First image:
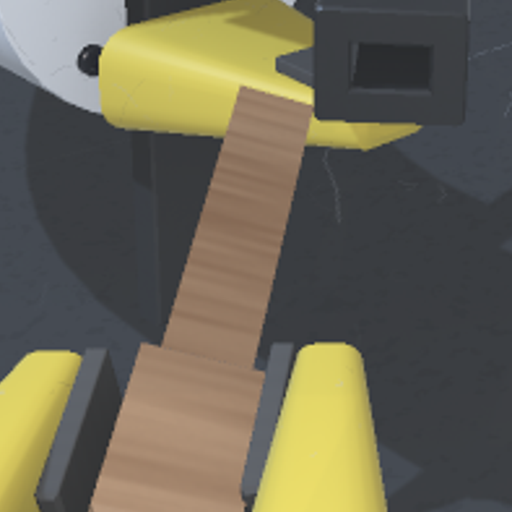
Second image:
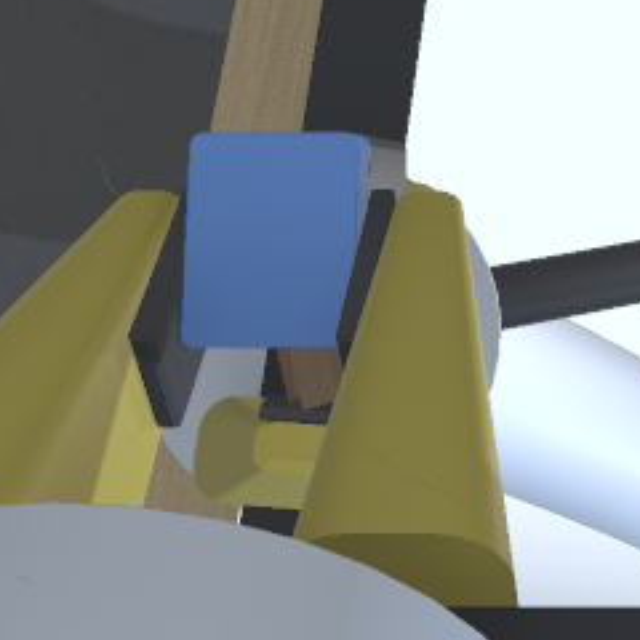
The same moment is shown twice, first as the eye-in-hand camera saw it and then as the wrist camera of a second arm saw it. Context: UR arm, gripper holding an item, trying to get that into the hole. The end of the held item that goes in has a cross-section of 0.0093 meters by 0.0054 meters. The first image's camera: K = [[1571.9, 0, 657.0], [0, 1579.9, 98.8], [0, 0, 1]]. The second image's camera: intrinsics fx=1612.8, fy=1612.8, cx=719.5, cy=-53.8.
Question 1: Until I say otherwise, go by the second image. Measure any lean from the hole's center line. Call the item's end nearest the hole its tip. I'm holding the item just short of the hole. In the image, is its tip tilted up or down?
Up

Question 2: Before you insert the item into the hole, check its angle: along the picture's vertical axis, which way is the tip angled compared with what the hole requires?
Up

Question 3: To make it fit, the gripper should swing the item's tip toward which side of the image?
Left

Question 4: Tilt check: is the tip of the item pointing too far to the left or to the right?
right

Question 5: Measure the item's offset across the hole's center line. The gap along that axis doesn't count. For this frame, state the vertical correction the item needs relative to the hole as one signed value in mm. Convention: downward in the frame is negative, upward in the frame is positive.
+14 mm

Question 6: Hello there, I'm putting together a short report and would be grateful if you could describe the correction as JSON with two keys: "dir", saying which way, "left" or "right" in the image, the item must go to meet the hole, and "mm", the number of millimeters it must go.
{"dir": "right", "mm": 3}

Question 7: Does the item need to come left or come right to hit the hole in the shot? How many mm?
Right, 3 mm

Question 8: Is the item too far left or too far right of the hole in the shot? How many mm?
Left, 3 mm
